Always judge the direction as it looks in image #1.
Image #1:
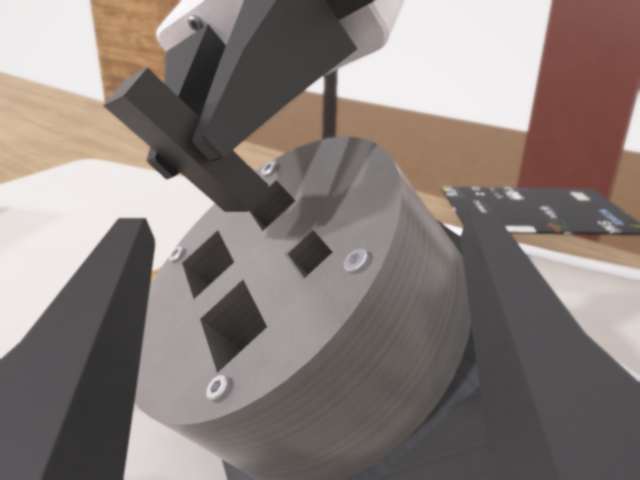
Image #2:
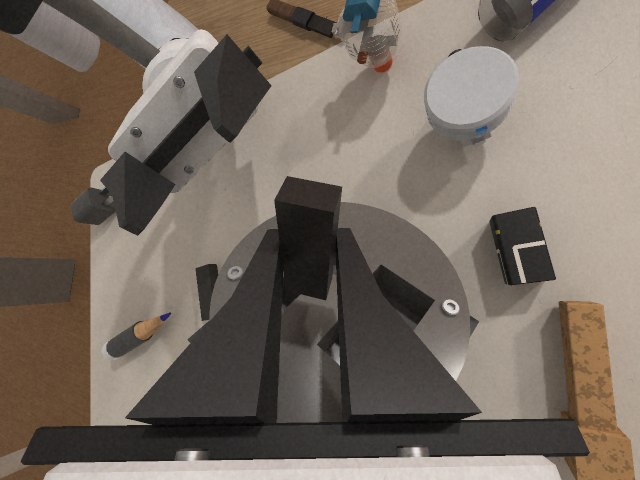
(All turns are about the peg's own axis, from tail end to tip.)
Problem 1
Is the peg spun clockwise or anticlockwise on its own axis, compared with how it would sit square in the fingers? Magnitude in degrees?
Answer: 15.4° clockwise
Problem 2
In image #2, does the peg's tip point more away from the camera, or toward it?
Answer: Away
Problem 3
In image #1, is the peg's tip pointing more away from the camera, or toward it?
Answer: Away
